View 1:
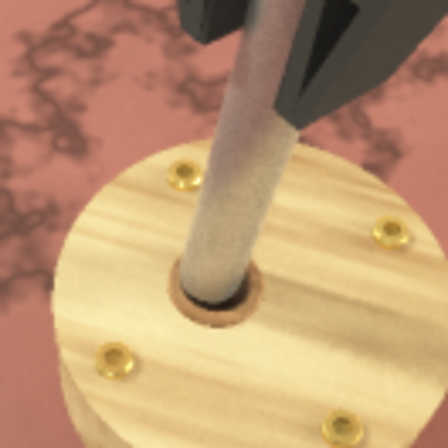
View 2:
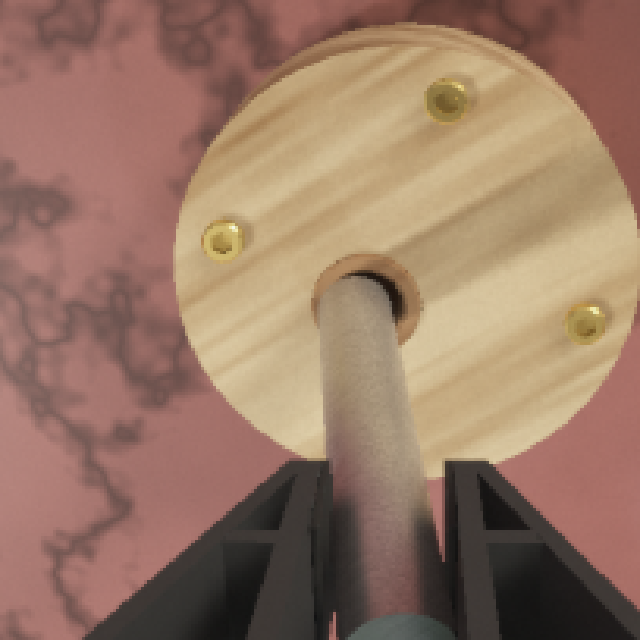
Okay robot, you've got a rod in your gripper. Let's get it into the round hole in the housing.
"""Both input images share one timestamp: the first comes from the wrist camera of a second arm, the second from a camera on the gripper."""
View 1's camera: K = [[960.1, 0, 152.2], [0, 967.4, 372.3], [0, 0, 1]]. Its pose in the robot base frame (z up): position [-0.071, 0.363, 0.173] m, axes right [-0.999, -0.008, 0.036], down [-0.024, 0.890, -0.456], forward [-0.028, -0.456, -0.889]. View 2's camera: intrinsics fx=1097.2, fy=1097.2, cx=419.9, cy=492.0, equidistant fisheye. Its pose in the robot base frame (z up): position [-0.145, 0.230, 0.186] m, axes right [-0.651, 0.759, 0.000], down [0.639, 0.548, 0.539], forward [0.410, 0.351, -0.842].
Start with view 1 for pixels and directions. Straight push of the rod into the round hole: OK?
No. Swing the rod's rear end 5° to the left and 4° away from the viewer, pivoting on its tip. Shift the rod 1 mm to the right and 1 mm toward the viewer. Then slide it straight in.
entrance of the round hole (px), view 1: [216, 282]
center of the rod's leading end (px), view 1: [210, 273]
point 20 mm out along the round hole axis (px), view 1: [227, 216]
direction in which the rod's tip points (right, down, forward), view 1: [-0.10, 0.39, 0.92]
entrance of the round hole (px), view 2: [365, 308]
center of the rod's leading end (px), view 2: [354, 310]
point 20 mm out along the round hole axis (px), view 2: [359, 362]
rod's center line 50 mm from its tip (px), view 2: [375, 474]
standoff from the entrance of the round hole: 1 mm
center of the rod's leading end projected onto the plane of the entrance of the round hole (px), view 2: [354, 308]
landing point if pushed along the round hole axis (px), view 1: [209, 276]
